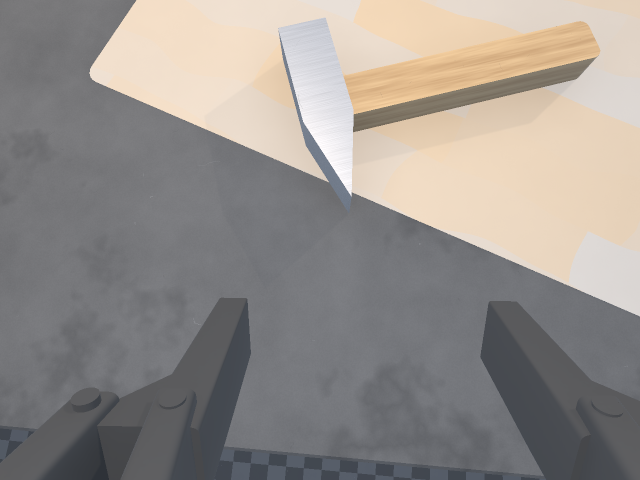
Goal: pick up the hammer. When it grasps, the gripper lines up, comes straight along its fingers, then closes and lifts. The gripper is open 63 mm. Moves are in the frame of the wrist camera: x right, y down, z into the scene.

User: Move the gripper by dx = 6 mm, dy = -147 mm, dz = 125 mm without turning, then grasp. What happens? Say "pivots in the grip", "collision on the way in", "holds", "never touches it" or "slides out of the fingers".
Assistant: never touches it

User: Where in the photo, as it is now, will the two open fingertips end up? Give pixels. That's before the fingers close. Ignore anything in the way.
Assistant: (296, 18) and (410, 18)

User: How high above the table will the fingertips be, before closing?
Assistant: 69 mm
